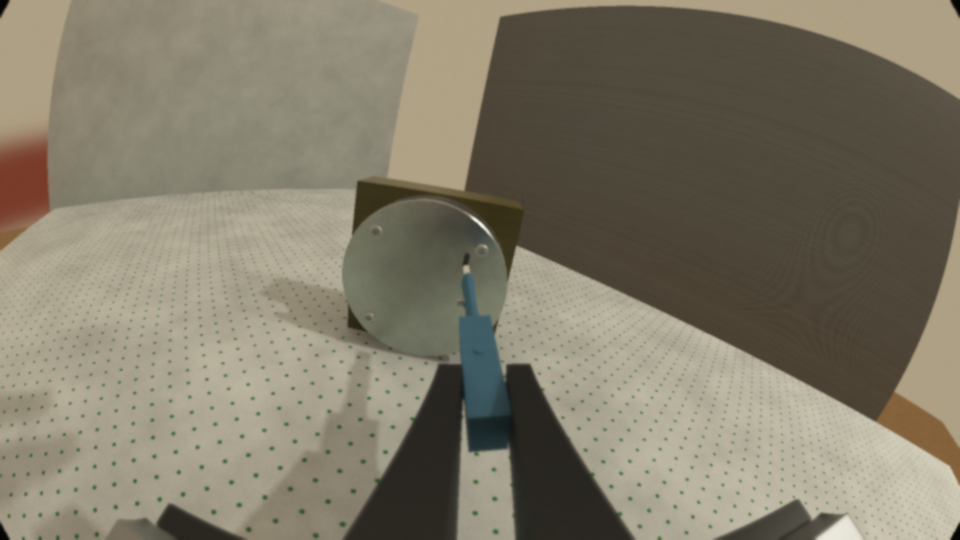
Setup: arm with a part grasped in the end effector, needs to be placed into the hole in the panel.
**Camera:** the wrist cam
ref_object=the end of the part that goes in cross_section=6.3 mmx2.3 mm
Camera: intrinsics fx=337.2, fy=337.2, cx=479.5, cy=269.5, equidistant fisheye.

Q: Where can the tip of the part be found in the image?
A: (466,271)

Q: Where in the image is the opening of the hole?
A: (466,260)

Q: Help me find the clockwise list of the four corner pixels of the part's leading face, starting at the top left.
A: (463,265), (468,265), (468,278), (463,278)

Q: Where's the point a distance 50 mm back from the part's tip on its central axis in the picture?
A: (475,343)

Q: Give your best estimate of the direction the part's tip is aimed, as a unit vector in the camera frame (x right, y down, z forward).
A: [-0.10, -0.44, 0.89]

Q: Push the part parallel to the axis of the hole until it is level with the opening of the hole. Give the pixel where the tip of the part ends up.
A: (467,263)

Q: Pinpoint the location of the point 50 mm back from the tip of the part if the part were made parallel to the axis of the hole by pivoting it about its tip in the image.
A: (460,328)

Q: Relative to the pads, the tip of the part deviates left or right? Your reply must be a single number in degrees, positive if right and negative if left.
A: -5

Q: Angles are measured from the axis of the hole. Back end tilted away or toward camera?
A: away

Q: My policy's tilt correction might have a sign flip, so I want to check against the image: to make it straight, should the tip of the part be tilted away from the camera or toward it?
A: The tip should be tilted away from the camera.

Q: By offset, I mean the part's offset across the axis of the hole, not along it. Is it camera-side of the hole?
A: No.

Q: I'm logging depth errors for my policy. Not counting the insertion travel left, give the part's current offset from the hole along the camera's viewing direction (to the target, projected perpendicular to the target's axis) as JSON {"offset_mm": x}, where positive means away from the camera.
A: {"offset_mm": 1.3}

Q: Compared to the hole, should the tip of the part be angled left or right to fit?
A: Right.

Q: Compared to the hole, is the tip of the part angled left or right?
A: Left.

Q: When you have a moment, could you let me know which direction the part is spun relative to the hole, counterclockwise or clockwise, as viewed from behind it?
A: Counterclockwise

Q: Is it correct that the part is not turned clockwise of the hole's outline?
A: Yes
